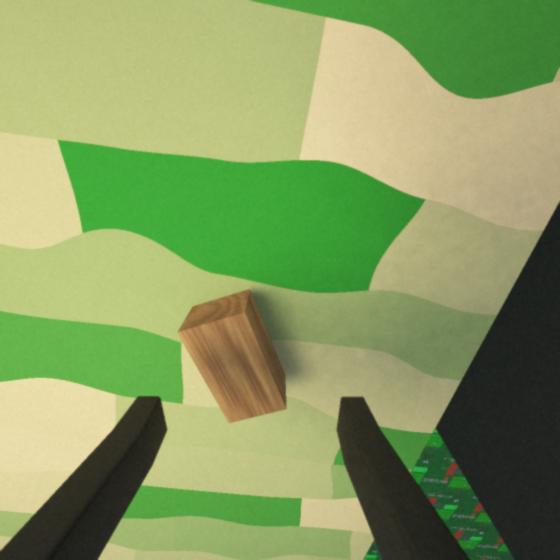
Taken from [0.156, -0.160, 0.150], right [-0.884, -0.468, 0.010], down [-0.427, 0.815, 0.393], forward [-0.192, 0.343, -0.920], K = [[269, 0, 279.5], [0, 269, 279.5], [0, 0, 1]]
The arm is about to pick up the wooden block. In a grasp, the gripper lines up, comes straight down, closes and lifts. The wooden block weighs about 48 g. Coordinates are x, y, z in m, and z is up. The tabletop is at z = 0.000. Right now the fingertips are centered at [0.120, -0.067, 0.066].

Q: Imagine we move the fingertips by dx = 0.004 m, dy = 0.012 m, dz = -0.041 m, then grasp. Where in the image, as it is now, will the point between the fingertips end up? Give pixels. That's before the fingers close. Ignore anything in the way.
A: [242, 365]

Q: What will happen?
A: It's held firmly, and lifts cleanly.

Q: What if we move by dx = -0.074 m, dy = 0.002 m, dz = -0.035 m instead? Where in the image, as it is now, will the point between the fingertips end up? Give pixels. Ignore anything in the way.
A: [365, 407]

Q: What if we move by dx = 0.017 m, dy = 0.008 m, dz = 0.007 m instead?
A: [204, 426]

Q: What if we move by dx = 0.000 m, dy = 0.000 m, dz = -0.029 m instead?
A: [256, 368]

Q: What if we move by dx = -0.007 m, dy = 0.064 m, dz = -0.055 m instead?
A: [227, 410]

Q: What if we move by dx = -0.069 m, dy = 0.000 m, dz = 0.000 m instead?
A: [381, 461]

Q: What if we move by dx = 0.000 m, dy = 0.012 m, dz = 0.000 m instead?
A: [240, 431]

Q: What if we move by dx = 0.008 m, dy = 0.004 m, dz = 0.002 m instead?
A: [230, 417]
